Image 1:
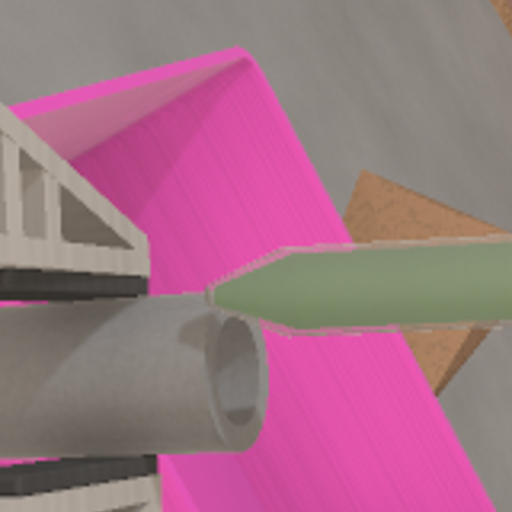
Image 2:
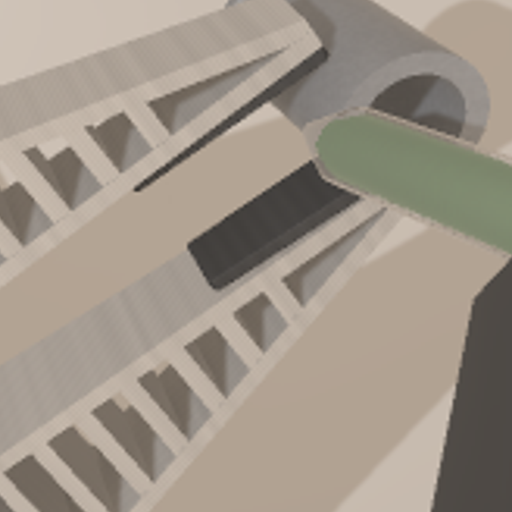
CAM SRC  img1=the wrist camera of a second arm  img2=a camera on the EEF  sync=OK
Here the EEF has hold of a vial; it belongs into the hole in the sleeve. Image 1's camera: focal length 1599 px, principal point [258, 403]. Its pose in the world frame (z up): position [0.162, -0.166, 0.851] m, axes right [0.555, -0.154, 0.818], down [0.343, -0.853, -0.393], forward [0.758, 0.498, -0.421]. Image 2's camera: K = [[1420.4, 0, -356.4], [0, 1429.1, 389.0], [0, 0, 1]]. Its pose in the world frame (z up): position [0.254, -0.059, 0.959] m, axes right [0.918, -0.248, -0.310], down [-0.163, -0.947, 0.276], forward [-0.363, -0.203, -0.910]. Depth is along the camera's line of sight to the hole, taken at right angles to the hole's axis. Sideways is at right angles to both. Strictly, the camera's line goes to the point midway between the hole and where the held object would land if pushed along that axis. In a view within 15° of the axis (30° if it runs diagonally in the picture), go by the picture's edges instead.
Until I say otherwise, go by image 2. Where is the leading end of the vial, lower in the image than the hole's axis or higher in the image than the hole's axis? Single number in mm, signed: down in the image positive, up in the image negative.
6.9

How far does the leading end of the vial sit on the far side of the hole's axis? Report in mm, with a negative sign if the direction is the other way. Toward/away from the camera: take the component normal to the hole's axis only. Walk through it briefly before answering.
Image 2: tip at [311, 131], hole at [412, 124]
Image 1: tip at [207, 296], hole at [238, 371]
Let g be the gap along the axis, d the offset away from image 2's camera, and s the offset downward in image 2
s ≈ 6.9 mm
In image 2 it looks -7.0 mm out along the axis: 0.54 g + 0.84 d - 0.03 s = -7.0
In image 1 it looks -2.5 mm out along the axis: 0.92 g + 0.08 d - 0.38 s = -2.5
Solving: g = 0.9 mm, d = -8.7 mm
Answer: -8.7

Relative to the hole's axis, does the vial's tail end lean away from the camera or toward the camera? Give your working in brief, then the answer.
If it were straight, the vial would be seen about 31° from end-on
It's seen about 35° from end-on
Its tail end leans 35 - 31 = 4° away from the camera, so its tip points toward the camera
Answer: Away
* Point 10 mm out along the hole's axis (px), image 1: [334, 366]
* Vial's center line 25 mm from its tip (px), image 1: [478, 282]
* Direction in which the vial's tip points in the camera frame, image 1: [-0.98, 0.04, 0.18]
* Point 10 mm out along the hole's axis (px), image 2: [455, 157]
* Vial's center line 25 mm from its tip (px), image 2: [464, 190]
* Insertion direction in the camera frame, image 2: [0.02, -0.50, 0.86]
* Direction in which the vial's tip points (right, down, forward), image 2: [-0.13, -0.38, 0.91]
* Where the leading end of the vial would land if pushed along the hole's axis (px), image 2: [308, 128]
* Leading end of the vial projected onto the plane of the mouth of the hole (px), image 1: [198, 296]

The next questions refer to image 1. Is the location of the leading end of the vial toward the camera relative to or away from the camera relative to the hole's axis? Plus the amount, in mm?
Toward, 8.3 mm
